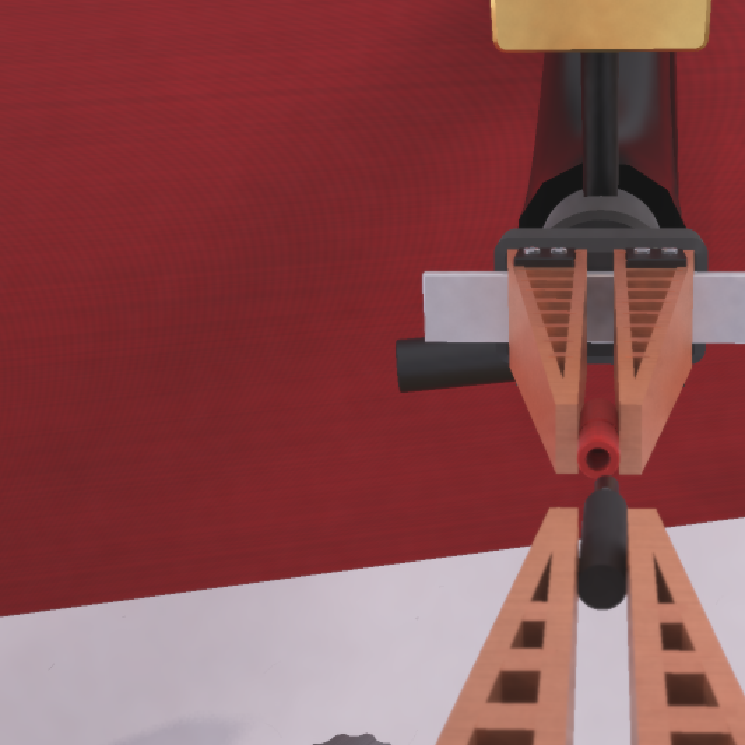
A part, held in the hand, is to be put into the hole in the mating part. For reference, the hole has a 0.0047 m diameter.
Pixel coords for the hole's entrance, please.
(598,459)

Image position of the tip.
(606,484)

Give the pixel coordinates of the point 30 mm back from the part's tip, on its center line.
(601,581)

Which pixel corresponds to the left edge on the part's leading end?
(596,484)

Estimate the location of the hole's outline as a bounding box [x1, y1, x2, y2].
[586, 448, 610, 471]

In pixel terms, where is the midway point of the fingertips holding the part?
(602,547)

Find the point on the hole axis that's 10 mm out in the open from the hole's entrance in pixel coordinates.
(598,482)

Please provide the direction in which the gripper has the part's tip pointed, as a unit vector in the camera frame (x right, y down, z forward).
[0.06, -0.22, 0.97]

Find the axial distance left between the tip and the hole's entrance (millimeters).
9.5 mm

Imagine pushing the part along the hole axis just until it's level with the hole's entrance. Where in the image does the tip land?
(606,463)

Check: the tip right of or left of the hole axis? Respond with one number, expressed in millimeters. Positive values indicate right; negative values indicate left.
1.5

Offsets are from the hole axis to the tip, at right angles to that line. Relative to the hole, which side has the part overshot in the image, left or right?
Right

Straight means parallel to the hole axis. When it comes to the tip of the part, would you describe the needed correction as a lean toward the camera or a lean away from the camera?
Away

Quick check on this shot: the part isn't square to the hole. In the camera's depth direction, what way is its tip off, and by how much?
Toward the camera, 2°

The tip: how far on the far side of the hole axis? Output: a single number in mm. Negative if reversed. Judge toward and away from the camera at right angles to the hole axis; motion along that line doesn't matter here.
0.6

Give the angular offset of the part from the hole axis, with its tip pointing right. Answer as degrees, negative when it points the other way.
2

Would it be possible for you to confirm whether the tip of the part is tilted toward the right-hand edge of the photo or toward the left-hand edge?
It is tilted toward the right-hand edge.
